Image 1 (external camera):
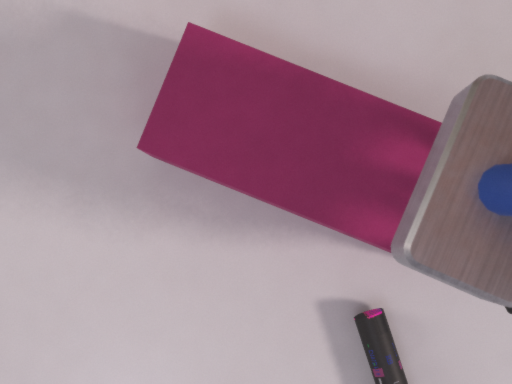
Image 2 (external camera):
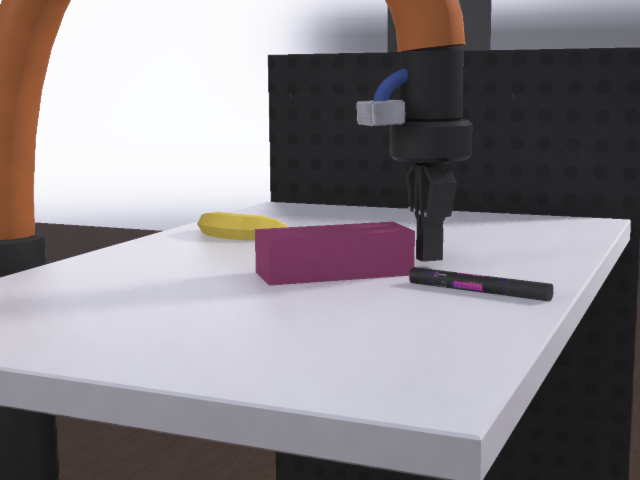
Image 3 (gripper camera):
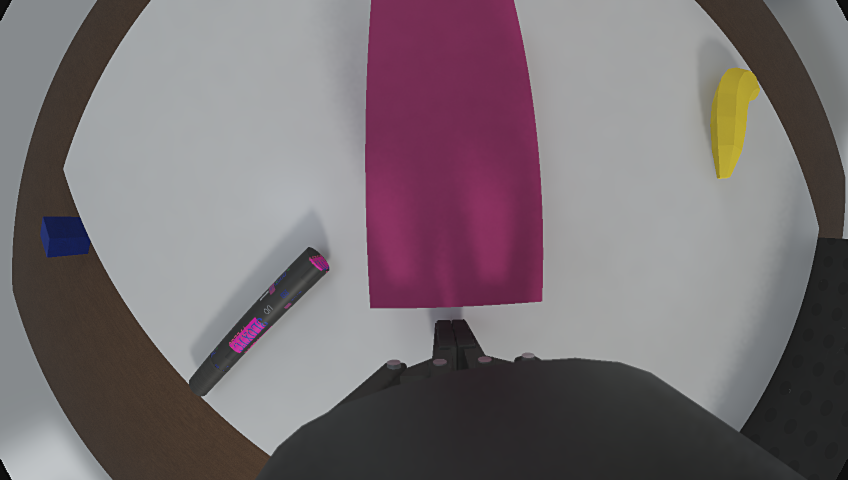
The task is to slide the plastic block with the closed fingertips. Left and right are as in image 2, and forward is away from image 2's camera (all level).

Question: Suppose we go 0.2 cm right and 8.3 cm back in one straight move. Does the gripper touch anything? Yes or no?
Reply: Yes
